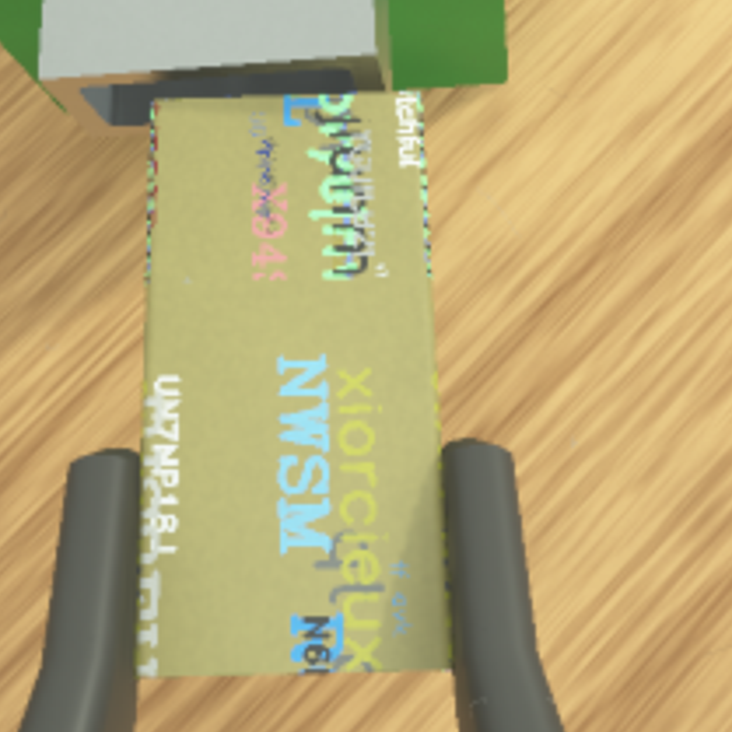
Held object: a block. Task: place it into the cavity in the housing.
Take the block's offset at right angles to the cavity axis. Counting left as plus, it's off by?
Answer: -6 mm
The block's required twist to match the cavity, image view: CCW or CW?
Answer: CCW
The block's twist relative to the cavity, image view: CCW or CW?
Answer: CW
